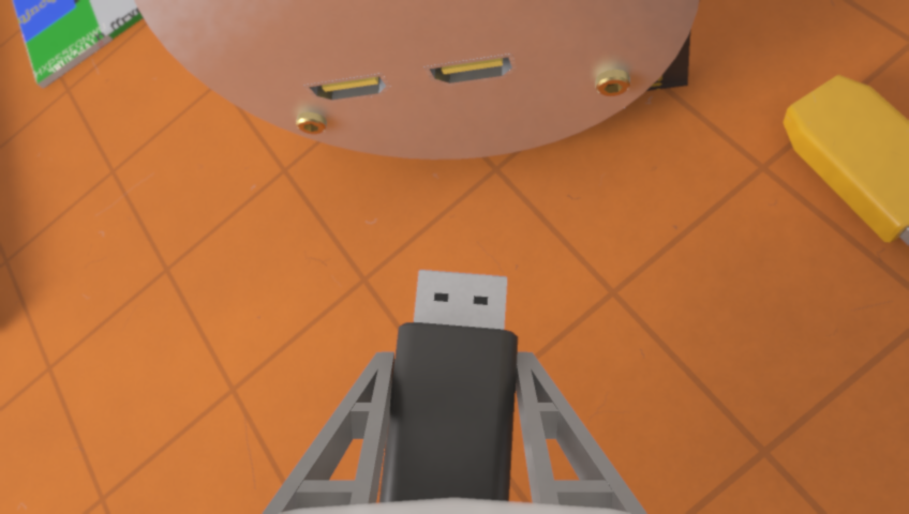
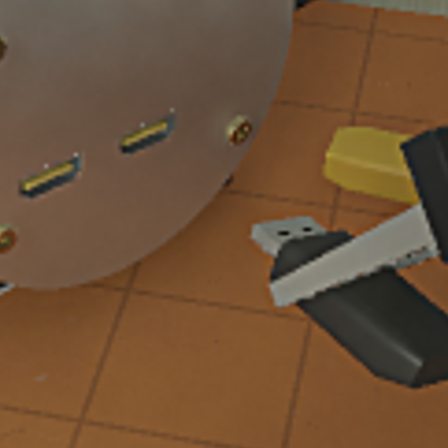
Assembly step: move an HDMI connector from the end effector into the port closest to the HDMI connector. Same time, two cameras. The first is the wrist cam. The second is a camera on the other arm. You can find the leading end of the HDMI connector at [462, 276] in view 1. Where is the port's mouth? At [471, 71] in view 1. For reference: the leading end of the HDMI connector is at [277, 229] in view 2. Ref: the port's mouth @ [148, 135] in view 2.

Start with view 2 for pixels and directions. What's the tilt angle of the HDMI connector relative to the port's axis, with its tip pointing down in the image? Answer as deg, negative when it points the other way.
-3
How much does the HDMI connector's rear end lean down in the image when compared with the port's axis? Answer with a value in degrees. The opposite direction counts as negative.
3
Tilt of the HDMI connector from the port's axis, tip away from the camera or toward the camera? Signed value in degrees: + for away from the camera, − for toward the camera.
1
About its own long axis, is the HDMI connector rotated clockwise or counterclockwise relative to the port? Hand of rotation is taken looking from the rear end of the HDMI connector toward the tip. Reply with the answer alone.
clockwise
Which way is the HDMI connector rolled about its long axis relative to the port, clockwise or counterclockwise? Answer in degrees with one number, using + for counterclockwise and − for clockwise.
-17
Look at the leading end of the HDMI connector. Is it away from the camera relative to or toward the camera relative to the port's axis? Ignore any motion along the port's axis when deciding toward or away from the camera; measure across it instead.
toward
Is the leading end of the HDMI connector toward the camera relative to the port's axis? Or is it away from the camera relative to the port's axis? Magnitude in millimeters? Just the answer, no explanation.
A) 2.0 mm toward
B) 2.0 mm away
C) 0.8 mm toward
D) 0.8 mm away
C
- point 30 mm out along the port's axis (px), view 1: [466, 223]
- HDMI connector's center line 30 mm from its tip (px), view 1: [446, 471]
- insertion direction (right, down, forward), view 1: [0.04, -0.94, 0.33]
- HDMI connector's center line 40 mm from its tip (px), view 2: [421, 353]
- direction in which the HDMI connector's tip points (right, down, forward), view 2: [-0.58, -0.57, 0.59]
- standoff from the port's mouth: 39.7 mm
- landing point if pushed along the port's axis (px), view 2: [148, 132]
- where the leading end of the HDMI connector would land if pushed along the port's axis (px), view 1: [470, 68]
